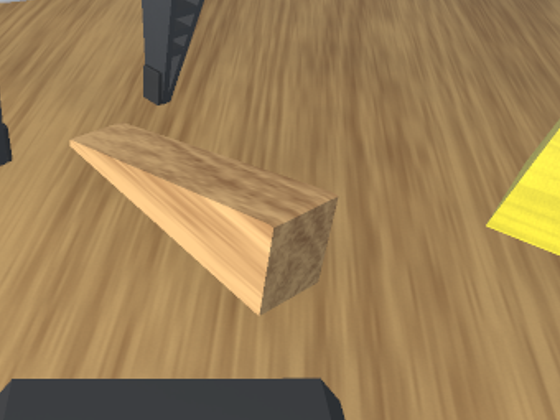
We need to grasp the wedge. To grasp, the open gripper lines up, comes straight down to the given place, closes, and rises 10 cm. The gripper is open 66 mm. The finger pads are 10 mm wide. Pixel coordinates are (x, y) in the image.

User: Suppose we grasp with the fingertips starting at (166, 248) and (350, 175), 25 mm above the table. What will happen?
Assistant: It's held firmly, and lifts cleanly.
